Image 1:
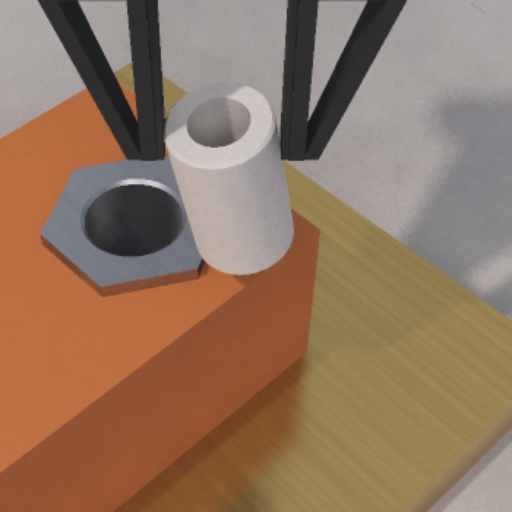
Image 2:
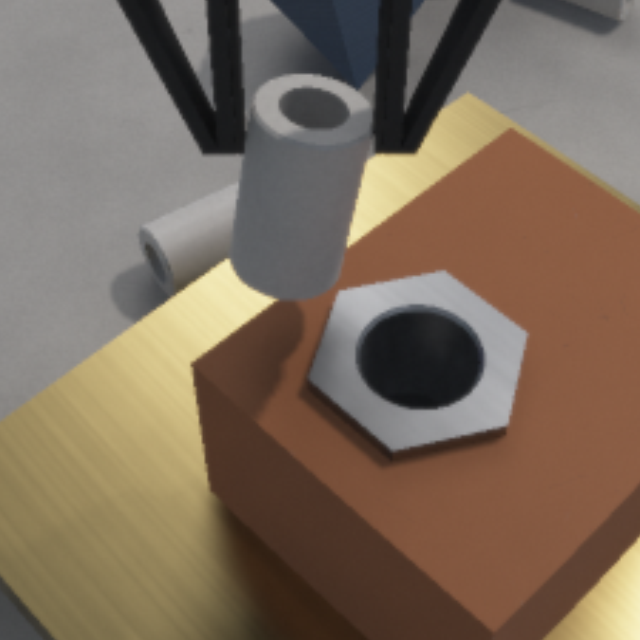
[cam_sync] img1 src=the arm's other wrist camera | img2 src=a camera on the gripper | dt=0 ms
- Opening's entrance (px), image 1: (133, 216)
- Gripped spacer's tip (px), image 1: (244, 233)
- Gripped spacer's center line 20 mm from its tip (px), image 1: (220, 131)
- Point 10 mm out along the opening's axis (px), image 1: (128, 165)
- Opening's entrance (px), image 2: (420, 355)
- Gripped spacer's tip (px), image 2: (285, 260)
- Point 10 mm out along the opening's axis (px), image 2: (427, 300)
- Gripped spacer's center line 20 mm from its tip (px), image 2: (311, 119)
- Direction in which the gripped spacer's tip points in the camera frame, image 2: [-0.15, 0.68, 0.71]
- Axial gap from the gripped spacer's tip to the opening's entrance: 6.4 mm
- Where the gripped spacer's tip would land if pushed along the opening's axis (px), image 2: (286, 295)
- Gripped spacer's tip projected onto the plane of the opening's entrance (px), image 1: (243, 264)
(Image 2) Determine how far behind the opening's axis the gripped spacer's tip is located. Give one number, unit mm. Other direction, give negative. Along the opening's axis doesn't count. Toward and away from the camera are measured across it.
7.9
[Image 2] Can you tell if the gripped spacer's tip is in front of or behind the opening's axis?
Behind
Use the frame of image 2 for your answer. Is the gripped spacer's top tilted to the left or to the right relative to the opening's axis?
Right
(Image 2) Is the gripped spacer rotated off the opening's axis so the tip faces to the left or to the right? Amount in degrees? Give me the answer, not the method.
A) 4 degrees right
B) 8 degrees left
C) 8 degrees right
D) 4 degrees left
B
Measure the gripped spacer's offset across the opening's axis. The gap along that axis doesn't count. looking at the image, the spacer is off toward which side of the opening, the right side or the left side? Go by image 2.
the left side
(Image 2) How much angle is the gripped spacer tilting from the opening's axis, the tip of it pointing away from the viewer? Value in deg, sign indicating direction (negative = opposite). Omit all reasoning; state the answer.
-7
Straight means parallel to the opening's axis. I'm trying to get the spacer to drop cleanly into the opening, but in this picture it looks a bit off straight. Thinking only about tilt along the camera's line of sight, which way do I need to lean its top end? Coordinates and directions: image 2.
Toward the camera
